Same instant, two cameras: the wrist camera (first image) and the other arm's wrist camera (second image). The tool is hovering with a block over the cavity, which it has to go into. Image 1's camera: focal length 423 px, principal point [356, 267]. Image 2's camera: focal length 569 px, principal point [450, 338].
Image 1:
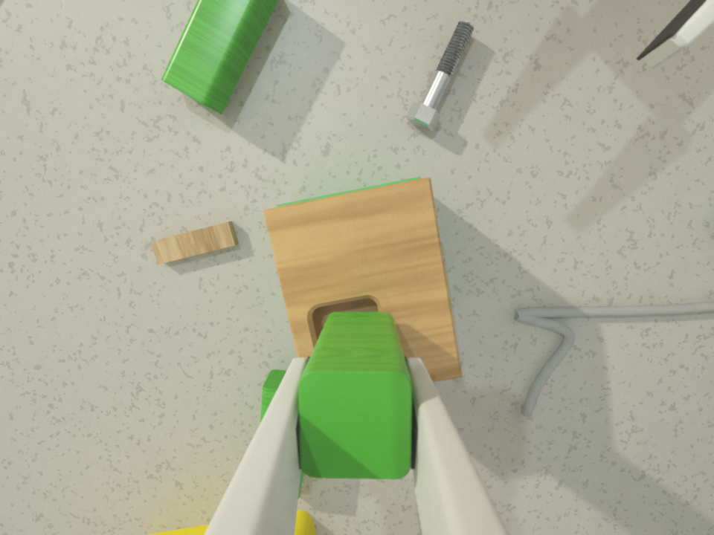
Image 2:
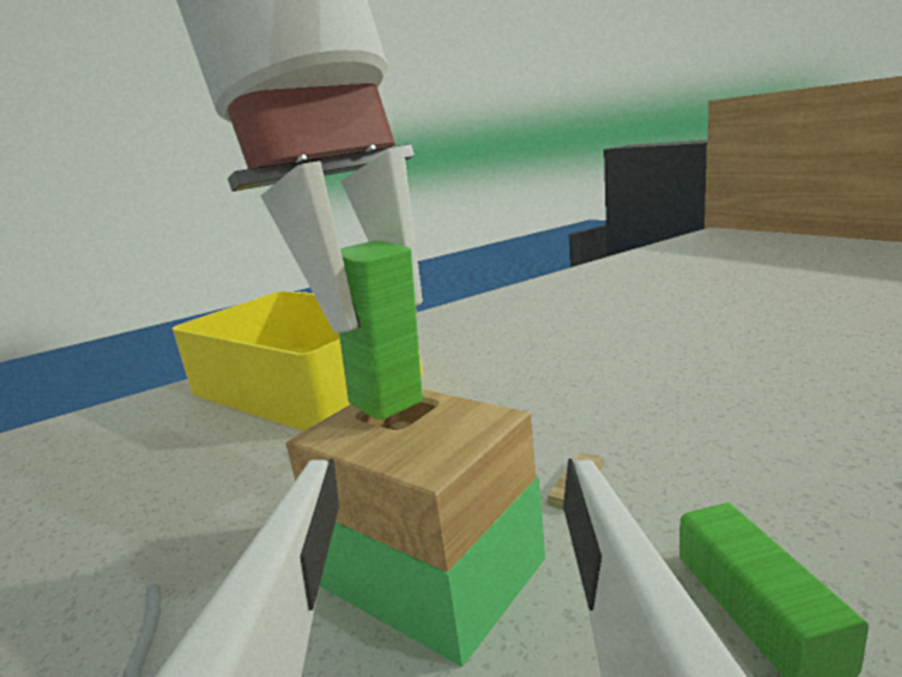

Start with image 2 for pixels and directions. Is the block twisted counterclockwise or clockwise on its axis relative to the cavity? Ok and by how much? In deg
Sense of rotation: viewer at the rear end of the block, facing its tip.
11° clockwise

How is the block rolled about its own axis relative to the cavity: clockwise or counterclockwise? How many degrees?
11° clockwise

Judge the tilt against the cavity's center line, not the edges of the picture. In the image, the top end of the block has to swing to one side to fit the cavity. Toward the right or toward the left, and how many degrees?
Toward the left, 3°

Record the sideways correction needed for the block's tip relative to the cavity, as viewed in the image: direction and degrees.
Right, 3°

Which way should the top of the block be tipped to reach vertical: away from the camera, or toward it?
away

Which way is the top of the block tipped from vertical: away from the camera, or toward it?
toward

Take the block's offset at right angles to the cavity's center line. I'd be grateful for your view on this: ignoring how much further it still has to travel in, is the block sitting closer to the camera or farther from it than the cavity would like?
closer

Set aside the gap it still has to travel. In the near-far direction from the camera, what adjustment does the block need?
Move it farther from the camera.
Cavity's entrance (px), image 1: [349, 335]
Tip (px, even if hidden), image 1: [360, 344]
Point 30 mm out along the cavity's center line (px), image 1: [346, 363]
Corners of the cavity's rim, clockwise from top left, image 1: [309, 310], [375, 297], [387, 360], [323, 371]
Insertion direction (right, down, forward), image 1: [0.01, -0.18, 0.98]
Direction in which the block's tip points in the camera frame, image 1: [0.03, -0.10, 0.99]
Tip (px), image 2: [385, 400]
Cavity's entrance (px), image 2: [397, 409]
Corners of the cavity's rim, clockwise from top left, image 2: [355, 417], [395, 392], [439, 402], [400, 429]
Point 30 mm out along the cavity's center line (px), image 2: [387, 353]
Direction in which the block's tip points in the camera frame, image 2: [0.05, 0.92, 0.39]
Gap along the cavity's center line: 6.8 mm
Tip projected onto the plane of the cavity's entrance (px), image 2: [387, 412]
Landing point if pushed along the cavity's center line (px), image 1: [360, 338]

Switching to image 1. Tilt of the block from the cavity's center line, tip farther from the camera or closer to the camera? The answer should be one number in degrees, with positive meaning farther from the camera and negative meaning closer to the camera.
+5

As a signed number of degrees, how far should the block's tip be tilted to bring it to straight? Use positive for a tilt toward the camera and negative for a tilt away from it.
+5°
